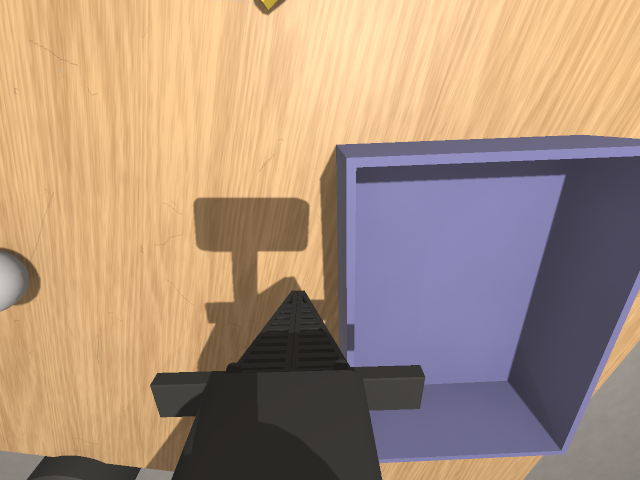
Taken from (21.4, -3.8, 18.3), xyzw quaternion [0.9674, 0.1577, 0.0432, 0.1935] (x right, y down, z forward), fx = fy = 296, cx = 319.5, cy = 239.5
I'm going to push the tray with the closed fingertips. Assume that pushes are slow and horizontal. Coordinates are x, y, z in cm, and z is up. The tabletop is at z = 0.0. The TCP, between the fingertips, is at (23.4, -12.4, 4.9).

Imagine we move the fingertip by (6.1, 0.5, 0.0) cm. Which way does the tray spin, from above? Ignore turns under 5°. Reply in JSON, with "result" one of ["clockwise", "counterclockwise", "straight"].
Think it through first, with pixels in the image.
The push goes from (298, 293) to (405, 315).
In the image, it goes mostly right.
The center of mass is at (451, 300). Projected to the push's height, it's at (472, 329).
The push's line passes through the center of mass.
Pushing right, through the center of mass, slides it with almost no turn.
Answer: {"result": "straight"}
